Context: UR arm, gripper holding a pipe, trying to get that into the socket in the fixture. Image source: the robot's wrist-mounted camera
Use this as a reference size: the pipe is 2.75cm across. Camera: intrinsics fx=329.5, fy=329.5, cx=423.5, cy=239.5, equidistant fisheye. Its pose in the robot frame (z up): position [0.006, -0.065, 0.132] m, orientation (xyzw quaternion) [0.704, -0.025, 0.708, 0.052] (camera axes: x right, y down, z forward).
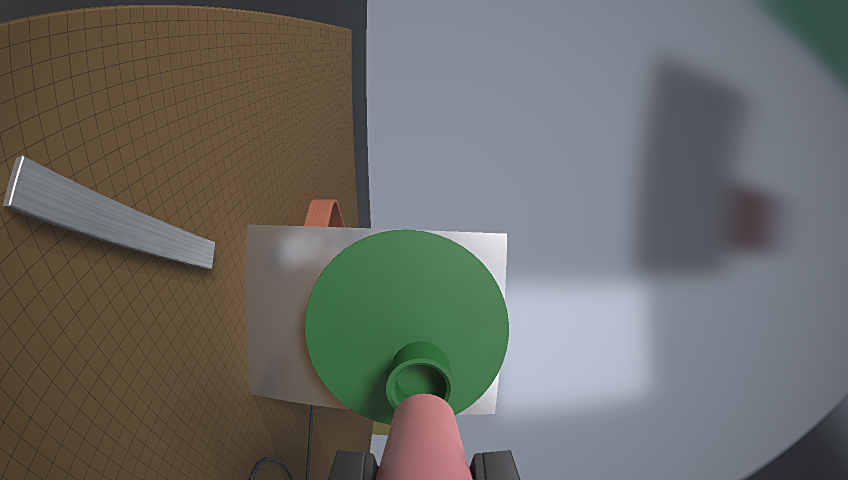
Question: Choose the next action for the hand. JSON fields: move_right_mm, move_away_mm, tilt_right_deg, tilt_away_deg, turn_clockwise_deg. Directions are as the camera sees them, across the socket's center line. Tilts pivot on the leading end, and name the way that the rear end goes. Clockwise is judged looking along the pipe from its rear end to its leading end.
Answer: {"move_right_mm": -1.5, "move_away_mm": -0.8, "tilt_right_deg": 0, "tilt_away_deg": 9, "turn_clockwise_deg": 0}

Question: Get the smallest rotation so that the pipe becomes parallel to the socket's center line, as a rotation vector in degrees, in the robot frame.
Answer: [0, 1, 8]

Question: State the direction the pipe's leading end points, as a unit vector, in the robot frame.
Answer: [0.96, -0.30, 0.01]
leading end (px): (424, 422)
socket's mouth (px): (420, 390)
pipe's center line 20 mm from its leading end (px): (424, 439)
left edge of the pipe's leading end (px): (392, 422)
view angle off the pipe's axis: 21°
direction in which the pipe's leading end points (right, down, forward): [0.00, 0.19, 0.98]
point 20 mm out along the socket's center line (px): (420, 406)
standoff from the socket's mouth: 34.8 mm
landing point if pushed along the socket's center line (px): (423, 391)
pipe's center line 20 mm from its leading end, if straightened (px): (424, 446)
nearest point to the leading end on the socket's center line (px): (420, 420)
